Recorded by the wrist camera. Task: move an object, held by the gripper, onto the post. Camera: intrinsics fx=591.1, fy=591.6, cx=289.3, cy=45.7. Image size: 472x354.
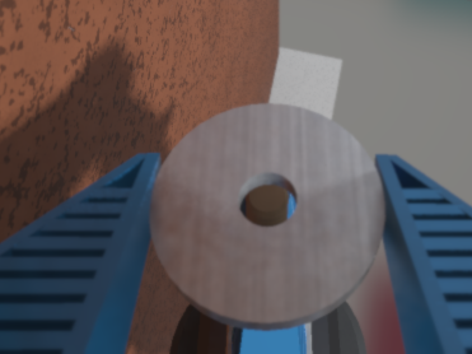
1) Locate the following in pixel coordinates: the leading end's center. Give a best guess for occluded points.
[268, 210]
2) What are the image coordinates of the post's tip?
[267, 195]
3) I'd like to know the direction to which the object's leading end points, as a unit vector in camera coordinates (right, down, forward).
[-0.01, 0.66, 0.75]
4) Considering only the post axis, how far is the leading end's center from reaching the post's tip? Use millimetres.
16.3 mm
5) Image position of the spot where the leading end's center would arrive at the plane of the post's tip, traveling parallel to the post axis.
[267, 253]
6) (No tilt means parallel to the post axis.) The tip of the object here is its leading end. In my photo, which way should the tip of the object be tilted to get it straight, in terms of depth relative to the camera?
Toward the camera
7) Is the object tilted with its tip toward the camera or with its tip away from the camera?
It's tilted 4° with its tip away from the camera.
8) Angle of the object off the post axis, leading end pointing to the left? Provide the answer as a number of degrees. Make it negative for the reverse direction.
-1
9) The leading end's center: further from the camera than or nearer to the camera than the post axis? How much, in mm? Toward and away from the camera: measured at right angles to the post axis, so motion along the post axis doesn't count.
Nearer, 12.8 mm
